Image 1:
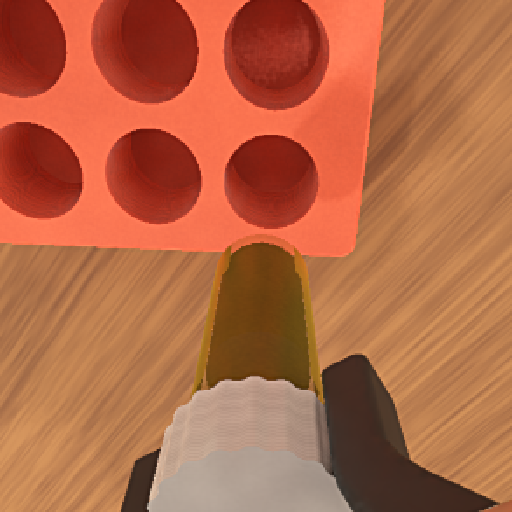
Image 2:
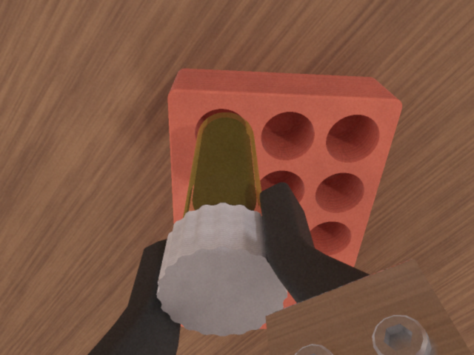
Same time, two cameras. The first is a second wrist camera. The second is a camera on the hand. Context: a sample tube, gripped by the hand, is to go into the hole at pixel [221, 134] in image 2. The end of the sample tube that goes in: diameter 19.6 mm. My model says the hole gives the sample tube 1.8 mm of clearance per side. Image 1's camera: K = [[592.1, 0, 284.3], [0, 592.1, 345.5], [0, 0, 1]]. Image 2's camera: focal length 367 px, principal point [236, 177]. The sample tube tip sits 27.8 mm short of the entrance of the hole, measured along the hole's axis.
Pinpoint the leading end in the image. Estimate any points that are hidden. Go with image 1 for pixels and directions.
[261, 276]
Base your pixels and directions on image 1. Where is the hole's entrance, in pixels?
[271, 183]
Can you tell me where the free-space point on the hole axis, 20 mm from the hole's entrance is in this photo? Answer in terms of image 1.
[271, 210]
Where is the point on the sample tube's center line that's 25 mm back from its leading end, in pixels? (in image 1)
[259, 335]
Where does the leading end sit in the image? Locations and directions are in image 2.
[225, 137]
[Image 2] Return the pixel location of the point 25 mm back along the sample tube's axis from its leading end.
[225, 175]
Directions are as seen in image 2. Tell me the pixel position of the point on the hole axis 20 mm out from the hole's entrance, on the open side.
[221, 156]
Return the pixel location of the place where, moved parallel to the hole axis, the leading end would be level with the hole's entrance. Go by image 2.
[226, 108]
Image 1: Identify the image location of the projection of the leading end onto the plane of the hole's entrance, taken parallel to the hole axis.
[263, 229]
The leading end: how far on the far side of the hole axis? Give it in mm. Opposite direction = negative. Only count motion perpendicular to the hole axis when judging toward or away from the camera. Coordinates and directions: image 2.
-11.7
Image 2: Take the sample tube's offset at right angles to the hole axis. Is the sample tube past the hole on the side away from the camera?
No
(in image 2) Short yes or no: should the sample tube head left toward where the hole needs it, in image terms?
Yes
